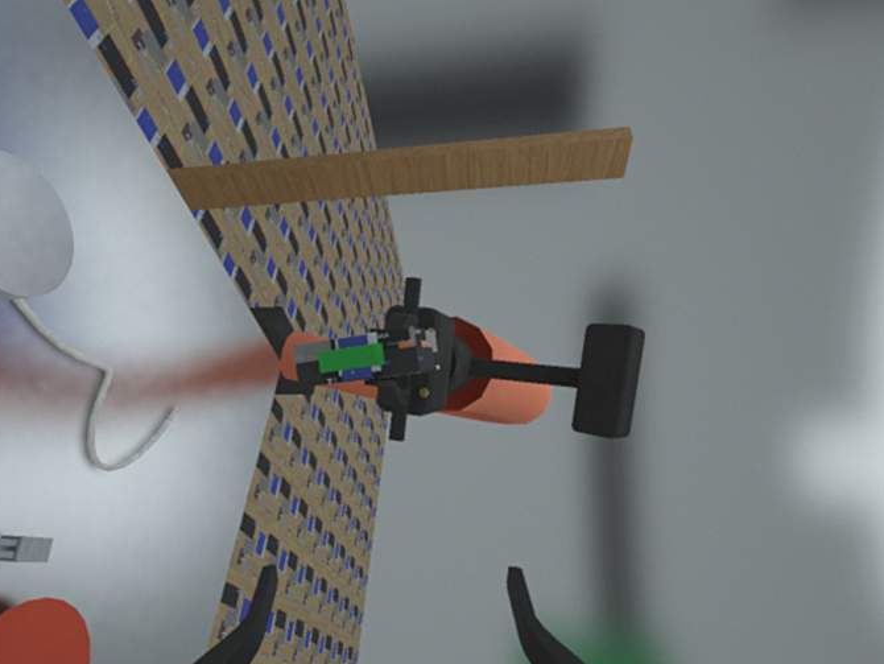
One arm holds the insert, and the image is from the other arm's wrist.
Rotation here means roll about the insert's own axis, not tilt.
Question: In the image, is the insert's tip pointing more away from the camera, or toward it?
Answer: Toward
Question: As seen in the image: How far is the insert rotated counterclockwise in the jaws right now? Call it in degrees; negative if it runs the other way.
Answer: +13
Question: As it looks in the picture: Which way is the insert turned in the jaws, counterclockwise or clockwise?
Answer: Counterclockwise
